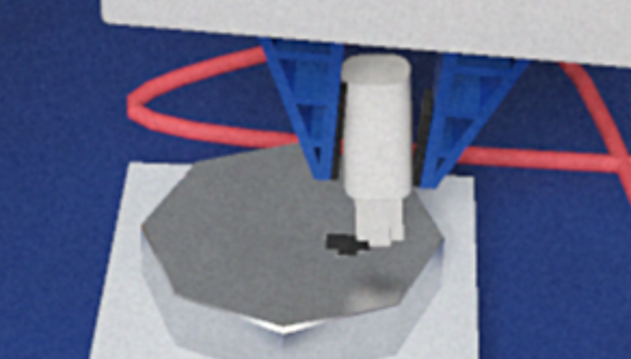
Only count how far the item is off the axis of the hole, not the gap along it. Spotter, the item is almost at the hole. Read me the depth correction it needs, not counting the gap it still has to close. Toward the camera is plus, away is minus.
-6.3 mm
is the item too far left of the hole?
no
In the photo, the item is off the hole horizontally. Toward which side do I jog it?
The left side
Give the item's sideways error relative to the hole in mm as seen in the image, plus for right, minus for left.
+8.2 mm
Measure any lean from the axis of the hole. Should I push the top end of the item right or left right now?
Right
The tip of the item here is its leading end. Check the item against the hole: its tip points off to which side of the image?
Right
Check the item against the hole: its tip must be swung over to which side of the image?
Left
